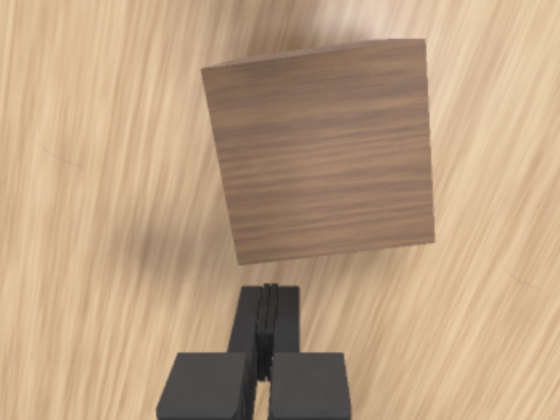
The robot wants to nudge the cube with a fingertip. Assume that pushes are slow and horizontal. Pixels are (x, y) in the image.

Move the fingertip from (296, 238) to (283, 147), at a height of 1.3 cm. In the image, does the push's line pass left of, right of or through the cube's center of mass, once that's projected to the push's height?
Left of it

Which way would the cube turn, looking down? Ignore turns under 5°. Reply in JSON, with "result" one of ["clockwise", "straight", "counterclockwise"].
{"result": "clockwise"}
